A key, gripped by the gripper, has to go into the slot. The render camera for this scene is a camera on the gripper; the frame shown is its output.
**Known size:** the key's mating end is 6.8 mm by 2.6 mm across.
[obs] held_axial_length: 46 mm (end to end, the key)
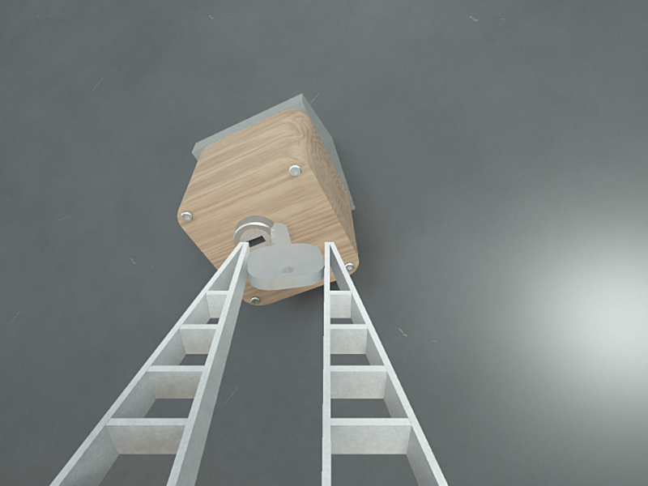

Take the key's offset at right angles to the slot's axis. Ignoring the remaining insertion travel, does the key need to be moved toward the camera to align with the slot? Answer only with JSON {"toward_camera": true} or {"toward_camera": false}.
{"toward_camera": false}
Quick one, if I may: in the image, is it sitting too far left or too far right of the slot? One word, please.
right
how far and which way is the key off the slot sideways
7.5 mm right
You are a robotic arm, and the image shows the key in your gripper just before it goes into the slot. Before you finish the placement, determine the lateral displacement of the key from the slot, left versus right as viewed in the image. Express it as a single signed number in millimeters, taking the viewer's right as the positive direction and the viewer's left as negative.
+7.5 mm
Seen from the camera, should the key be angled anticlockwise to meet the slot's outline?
Yes
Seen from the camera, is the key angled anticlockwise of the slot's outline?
No
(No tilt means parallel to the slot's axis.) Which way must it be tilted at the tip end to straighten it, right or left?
right
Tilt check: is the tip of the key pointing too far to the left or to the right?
left
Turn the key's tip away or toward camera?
toward
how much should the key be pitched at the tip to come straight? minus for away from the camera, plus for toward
+16°
